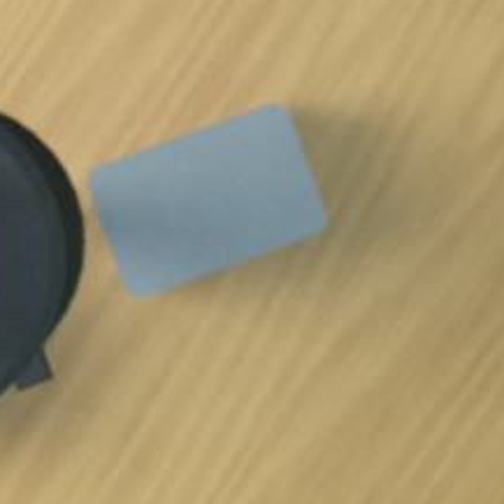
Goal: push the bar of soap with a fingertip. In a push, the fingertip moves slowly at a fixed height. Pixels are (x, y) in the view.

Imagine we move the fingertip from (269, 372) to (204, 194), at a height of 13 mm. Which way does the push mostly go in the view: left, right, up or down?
up

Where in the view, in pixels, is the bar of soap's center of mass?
(205, 199)

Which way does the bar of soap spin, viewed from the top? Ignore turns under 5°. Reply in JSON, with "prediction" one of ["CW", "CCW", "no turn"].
{"prediction": "no turn"}
